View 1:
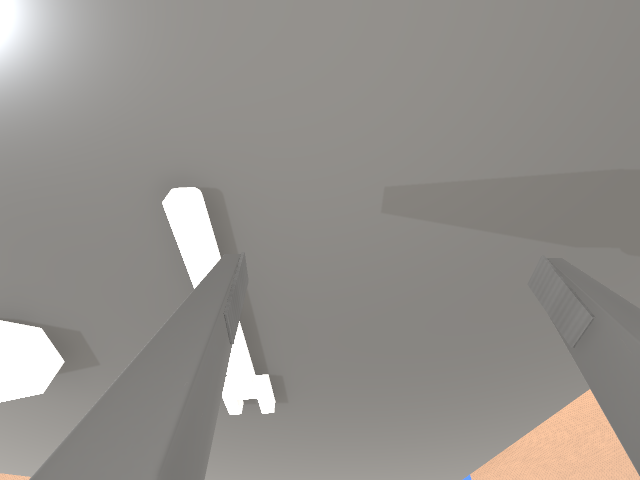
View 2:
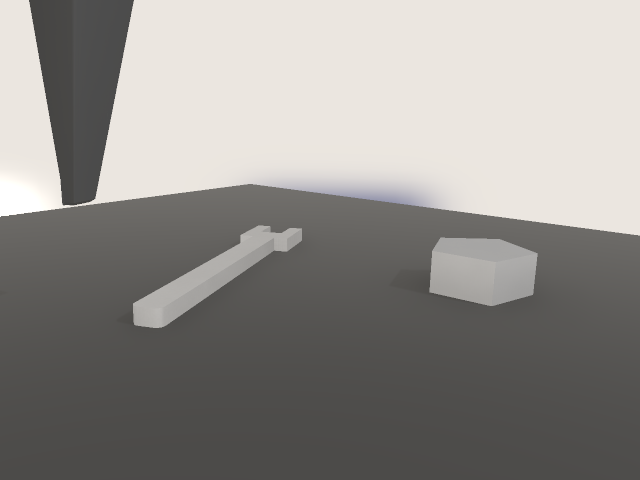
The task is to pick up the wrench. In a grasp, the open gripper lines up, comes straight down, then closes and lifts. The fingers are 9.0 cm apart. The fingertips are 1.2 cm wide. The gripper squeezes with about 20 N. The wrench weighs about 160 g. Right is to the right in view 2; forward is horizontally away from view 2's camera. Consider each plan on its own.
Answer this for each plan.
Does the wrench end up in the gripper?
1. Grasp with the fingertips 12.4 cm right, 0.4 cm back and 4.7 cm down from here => No
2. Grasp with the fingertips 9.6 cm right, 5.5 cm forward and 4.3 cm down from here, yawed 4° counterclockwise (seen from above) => Yes
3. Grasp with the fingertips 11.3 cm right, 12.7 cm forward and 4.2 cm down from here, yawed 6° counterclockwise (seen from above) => Yes
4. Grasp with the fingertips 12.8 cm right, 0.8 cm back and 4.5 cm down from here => No
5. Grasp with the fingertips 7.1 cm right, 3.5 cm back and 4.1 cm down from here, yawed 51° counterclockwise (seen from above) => No
